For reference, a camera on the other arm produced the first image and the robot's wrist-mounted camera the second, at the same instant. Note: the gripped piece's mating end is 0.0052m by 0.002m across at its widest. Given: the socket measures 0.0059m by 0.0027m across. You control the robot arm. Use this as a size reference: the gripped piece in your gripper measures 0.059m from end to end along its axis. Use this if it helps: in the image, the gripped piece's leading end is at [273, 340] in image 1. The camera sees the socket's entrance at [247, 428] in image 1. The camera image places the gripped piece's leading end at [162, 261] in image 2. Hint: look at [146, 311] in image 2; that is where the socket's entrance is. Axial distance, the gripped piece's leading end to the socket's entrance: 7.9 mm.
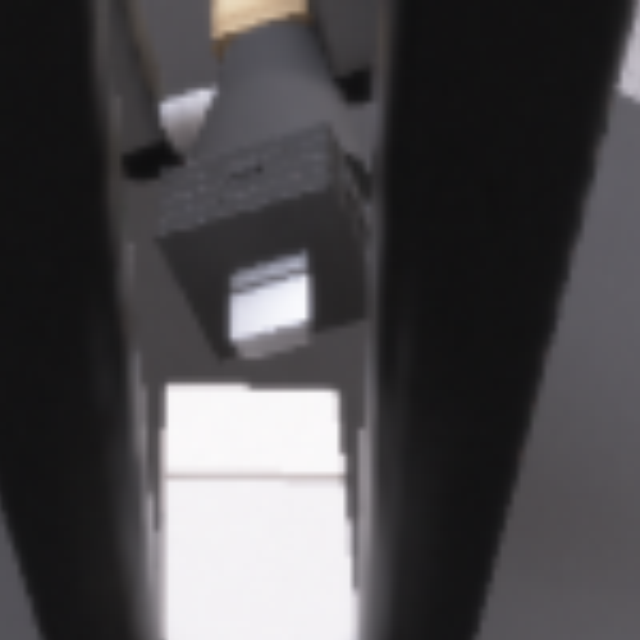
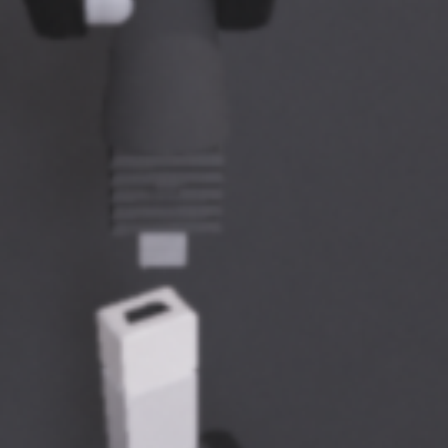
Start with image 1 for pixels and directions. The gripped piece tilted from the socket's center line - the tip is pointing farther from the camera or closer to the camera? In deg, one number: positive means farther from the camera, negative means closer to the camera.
1
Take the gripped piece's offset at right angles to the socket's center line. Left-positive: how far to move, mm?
2 mm
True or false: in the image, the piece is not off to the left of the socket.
True
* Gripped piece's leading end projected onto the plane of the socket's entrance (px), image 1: [277, 410]
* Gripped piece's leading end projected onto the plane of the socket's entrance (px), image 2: [164, 313]
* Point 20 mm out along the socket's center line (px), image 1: [239, 261]
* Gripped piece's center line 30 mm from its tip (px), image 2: [166, 25]
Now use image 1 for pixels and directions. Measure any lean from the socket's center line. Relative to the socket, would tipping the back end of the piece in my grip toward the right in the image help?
No
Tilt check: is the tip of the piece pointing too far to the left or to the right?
left
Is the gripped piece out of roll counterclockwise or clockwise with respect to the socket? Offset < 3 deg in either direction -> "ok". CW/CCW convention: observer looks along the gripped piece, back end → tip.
Clockwise
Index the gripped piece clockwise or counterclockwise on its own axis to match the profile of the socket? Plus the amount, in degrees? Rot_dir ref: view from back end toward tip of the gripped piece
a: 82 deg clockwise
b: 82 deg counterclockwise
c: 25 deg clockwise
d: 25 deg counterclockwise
d
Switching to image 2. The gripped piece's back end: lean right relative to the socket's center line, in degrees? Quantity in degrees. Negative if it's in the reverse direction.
2
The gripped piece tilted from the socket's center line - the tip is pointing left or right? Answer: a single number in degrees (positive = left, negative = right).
2
